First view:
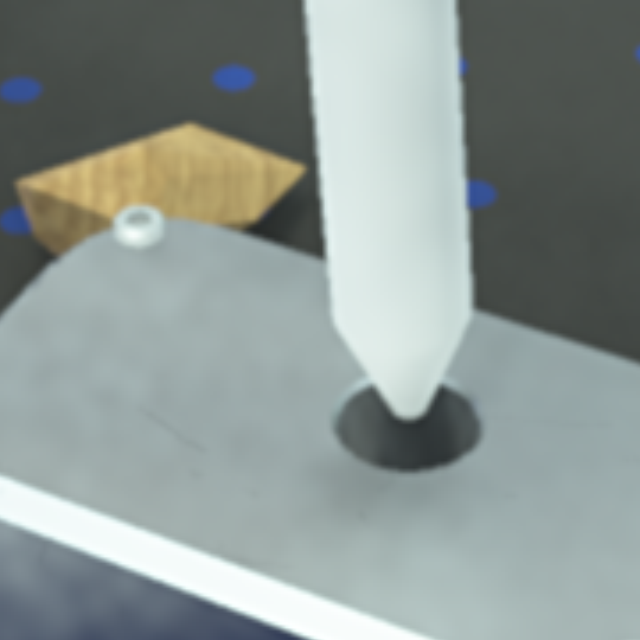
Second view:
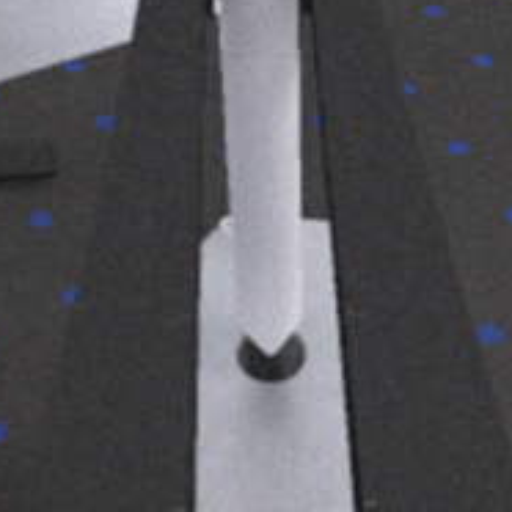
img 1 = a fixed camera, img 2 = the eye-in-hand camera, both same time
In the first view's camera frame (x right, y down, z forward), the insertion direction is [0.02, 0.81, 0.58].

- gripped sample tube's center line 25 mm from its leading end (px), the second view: [266, 246]
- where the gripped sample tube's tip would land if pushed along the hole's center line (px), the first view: [409, 418]
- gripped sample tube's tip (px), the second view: [270, 347]
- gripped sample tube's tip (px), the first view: [409, 407]
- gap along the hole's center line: 1 mm
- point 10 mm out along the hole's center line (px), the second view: [270, 310]
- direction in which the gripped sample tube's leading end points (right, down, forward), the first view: [0.09, 0.83, 0.56]
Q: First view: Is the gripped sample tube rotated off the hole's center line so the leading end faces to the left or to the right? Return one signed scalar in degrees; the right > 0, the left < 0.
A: 4
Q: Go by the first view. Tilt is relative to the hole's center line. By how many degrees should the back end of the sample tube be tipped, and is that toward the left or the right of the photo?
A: 4°, toward the right.
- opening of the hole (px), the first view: [408, 419]
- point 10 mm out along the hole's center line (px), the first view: [409, 317]
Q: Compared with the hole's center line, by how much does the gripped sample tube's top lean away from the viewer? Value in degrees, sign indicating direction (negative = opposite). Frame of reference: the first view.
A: 1
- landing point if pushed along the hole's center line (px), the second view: [270, 352]
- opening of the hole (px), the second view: [271, 352]
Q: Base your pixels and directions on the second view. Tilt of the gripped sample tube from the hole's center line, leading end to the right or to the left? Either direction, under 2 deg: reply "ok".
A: ok
